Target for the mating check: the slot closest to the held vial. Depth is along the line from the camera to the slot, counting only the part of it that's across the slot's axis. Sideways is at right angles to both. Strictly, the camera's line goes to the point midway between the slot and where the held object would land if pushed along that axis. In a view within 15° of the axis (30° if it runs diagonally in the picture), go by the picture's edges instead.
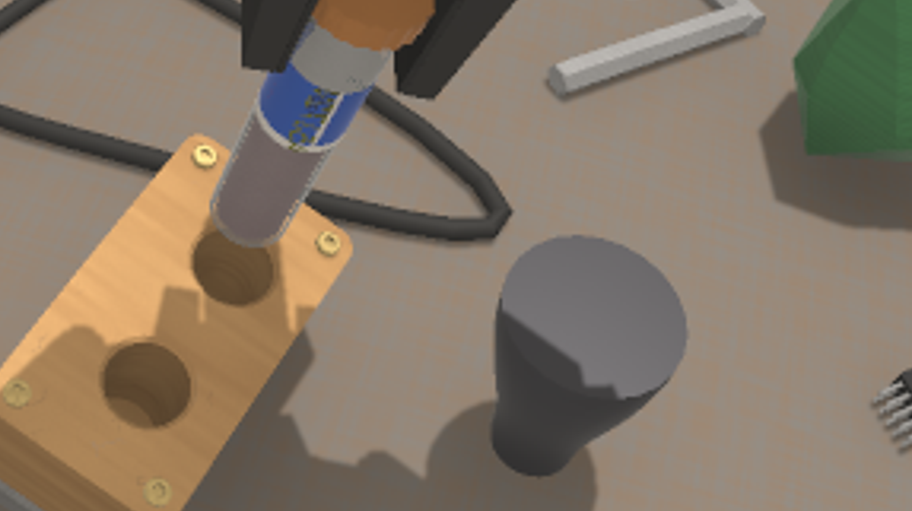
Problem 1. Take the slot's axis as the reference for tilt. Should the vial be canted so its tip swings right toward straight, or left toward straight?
Left

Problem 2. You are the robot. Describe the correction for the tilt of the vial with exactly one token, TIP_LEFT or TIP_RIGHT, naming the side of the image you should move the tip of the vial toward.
TIP_LEFT

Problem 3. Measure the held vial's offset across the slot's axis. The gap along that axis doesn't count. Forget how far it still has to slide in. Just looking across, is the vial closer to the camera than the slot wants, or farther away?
farther away
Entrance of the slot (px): (234, 264)
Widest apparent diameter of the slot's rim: 85 px
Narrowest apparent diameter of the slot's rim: 72 px
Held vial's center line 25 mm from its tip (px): (282, 149)
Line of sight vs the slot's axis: 31°
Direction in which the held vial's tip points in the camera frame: [-0.28, 0.34, 0.90]
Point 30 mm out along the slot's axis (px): (279, 193)
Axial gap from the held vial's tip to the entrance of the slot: 6.3 mm
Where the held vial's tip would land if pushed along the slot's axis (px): (239, 227)
